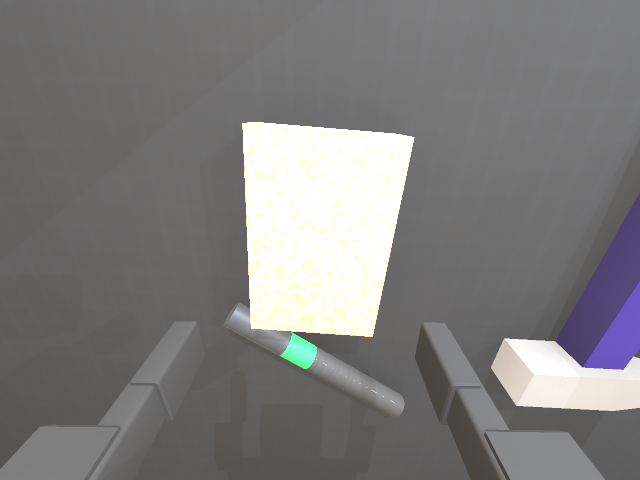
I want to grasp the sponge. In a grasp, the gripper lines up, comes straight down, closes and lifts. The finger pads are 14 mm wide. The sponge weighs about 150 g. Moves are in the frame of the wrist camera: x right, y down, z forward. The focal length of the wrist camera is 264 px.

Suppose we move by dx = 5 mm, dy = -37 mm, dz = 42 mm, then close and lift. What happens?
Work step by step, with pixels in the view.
Open fingertips: (247, 236) and (396, 236)
Their height above the table: 14 mm
Way in: clear.
The fingers overlap it by 15 mm from their tips.
Width at the pads: 66 mm
Once gripped, the pads press on it about 5° from head-on.
Weight: about 150 g
Center of mass: (319, 236), 0 mm horizontally from the middle of where it's gripped
The pads can hold that.
Answer: It's held firmly, and lifts cleanly.
